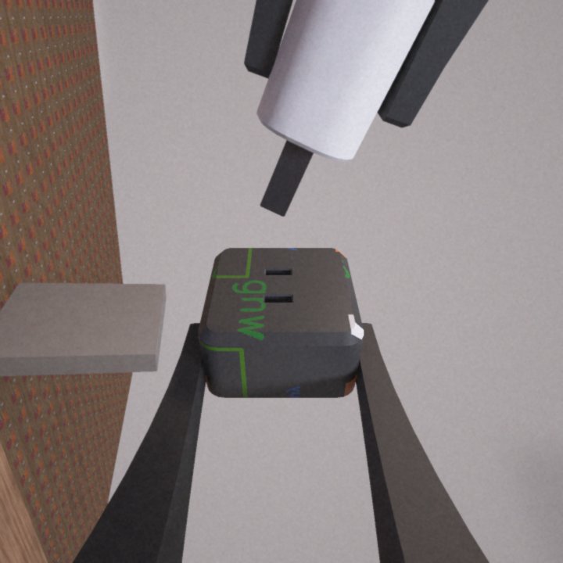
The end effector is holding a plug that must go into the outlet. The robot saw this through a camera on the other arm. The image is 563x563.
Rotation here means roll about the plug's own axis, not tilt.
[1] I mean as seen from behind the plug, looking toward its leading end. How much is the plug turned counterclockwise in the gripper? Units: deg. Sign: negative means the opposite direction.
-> -11
